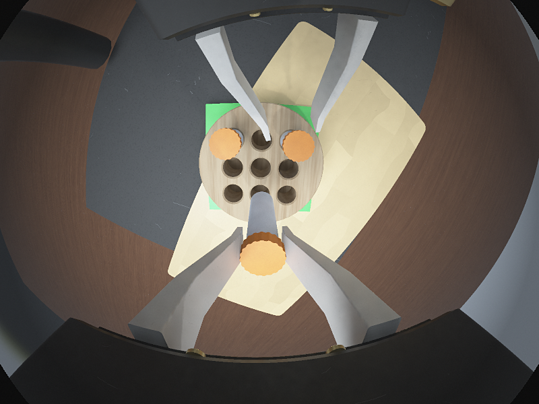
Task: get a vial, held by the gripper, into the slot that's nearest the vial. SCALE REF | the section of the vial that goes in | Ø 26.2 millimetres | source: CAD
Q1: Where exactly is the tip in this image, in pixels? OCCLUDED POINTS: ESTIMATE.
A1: (261, 201)

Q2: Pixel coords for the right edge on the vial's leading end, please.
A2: (271, 201)

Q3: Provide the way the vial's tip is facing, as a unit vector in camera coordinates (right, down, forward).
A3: [-0.04, -0.39, 0.92]

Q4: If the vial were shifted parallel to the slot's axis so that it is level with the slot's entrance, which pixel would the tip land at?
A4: (261, 189)

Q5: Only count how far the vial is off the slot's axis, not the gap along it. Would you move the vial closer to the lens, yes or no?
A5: No

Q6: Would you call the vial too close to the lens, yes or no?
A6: Yes
